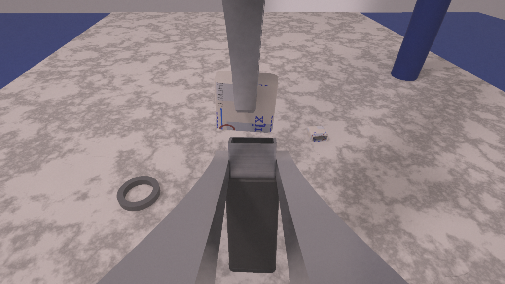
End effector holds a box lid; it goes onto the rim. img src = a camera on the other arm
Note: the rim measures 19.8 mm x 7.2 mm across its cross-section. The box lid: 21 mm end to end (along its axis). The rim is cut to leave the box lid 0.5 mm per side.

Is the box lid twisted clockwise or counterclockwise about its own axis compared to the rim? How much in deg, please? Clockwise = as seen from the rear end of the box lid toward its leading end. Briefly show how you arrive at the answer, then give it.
Across its leading end, its midline runs from [217, 121] to [272, 125]
Matched to the rim, that would run from [217, 122] to [272, 125]
So it's rolled about 0°
Final answer: 0 degrees
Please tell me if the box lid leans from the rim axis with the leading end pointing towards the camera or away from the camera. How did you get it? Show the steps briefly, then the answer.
If it were straight, the box lid would be seen about 71° from end-on
It's seen about 54° from end-on
Its rear end leans 71 - 54 = 17° towards the camera, so its leading end points away from the camera
Final answer: away
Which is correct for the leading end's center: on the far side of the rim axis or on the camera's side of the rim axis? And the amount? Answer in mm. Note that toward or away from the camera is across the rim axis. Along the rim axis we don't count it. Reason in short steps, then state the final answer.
Leading end at [244, 123], rim at [252, 140]
Gap along the axis ≈ 5.4 mm
Pushed straight on, it lands at [245, 135]
Its miss has a component of 4.8 px away from the camera
Scale that way ≈ 0.89 px/mm
Offset = 4.8 / 0.89 = 5.4 mm
Final answer: far side, 5.4 mm
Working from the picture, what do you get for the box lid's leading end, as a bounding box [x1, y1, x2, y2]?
[215, 114, 272, 133]
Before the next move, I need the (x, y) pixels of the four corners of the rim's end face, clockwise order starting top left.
[229, 136], [276, 137], [276, 144], [227, 143]
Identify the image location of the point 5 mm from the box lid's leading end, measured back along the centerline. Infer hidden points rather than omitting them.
[245, 114]
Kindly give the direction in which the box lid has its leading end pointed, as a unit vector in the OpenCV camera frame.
[-0.05, 0.77, 0.64]
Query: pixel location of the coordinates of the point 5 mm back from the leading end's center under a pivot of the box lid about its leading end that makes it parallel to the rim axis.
[244, 112]
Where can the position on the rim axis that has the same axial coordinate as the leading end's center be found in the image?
[252, 128]
